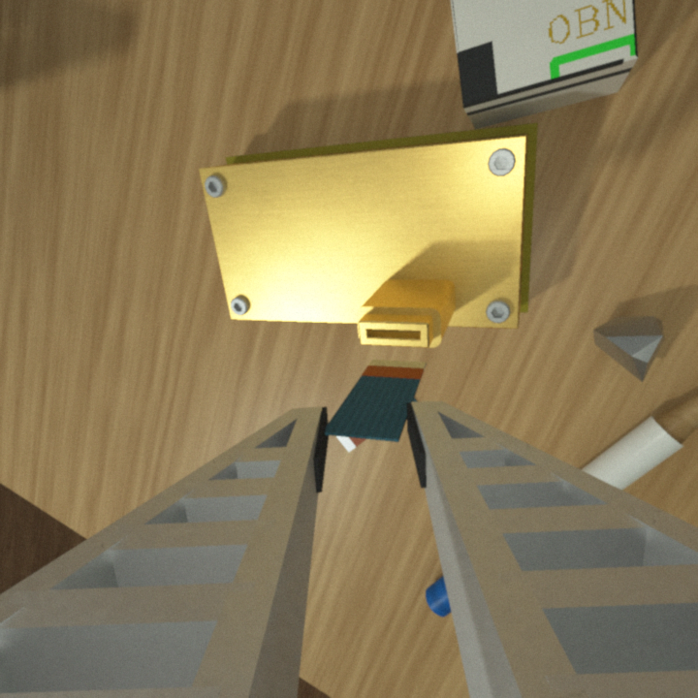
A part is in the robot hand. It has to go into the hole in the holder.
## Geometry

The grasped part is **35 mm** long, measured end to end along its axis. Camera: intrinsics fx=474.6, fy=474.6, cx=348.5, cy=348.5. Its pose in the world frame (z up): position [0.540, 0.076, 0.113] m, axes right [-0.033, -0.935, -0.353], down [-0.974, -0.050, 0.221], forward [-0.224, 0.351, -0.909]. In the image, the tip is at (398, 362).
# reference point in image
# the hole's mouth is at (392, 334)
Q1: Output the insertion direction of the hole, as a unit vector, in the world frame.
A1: [0.20, 0.00, -0.98]

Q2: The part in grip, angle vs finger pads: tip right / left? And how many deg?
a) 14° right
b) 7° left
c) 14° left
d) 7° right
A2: a

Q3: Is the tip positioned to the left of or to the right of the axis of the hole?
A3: Right

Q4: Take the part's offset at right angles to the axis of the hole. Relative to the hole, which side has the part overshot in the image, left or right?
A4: Right

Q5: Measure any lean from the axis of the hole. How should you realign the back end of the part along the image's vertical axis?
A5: Tilt it down

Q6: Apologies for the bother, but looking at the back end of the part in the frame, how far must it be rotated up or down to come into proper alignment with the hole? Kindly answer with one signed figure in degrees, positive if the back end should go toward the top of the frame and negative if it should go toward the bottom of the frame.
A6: -8°

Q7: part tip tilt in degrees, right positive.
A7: -4

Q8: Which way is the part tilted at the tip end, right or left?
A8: Left

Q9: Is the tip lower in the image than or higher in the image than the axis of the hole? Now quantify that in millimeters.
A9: Lower, 0.5 mm

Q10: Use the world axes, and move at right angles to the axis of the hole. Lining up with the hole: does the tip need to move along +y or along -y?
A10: +y

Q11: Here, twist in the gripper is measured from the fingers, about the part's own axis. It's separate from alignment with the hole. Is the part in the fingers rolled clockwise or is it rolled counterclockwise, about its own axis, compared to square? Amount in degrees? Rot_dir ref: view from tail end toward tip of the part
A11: Clockwise, 2°

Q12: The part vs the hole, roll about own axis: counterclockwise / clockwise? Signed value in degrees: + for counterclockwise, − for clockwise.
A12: -2

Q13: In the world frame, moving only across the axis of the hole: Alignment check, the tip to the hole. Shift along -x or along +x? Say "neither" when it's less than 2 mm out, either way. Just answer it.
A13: neither
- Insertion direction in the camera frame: [0.34, -0.41, 0.85]
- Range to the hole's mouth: 11.5 cm
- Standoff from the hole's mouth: 12.6 mm
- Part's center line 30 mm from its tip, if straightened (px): (352, 442)
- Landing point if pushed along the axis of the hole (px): (411, 339)
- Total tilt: 9°
